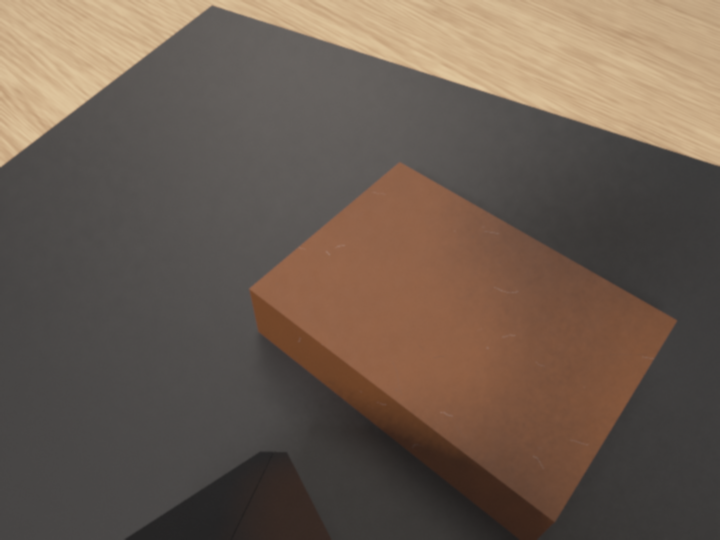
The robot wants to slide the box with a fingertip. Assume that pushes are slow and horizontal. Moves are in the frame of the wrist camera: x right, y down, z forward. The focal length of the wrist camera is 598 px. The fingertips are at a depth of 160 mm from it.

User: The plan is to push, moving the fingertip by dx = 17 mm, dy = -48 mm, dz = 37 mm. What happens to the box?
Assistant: It slides, and turns clockwise by about 20° (seen from above).

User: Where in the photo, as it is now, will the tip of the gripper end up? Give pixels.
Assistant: (341, 293)

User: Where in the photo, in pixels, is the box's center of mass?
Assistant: (454, 326)

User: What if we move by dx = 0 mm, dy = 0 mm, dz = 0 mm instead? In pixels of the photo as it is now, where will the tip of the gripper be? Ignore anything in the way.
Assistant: (274, 479)

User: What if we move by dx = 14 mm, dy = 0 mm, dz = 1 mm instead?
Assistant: (327, 478)
